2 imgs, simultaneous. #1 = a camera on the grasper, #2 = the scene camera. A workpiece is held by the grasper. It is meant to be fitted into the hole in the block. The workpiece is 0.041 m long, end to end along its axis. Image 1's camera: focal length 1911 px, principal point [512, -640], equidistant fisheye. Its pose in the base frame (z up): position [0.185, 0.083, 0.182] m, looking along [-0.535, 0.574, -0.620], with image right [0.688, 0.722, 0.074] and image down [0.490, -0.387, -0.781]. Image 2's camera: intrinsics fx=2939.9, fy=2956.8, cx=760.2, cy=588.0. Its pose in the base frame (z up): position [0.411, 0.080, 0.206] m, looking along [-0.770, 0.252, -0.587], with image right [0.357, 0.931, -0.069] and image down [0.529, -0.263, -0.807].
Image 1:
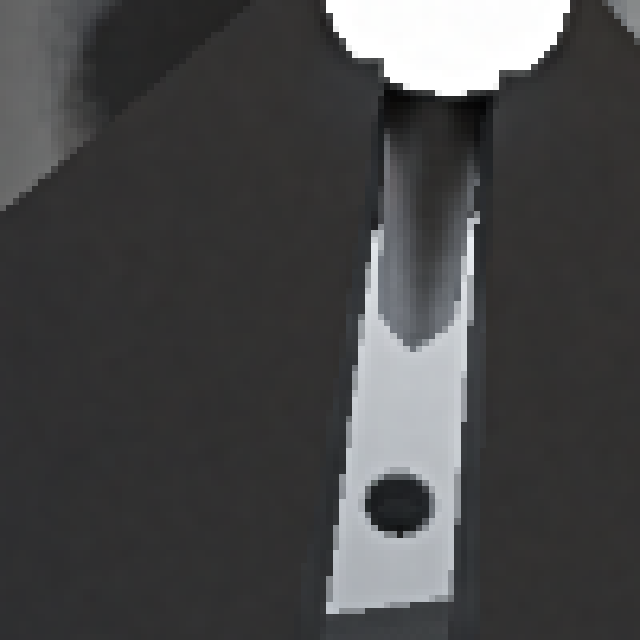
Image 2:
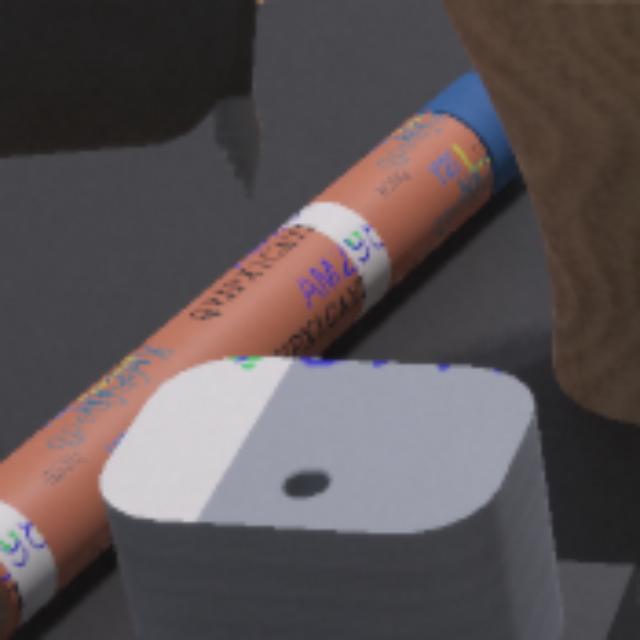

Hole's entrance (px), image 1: [399, 504]
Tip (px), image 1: [413, 346]
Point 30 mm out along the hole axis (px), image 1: [411, 364]
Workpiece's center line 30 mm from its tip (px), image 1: [435, 110]
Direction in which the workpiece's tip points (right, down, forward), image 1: [-0.08, 0.78, 0.62]
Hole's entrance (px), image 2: [305, 483]
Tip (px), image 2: [250, 198]
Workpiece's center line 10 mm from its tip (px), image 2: [232, 104]
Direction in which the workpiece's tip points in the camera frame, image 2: [0.07, 0.80, 0.59]
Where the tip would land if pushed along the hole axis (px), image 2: [305, 483]
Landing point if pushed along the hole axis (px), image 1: [399, 504]
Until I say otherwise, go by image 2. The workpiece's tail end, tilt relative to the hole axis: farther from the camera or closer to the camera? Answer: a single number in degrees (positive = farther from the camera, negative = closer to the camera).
0
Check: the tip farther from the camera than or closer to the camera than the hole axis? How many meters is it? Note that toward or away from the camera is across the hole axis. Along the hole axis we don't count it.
0.0000 m
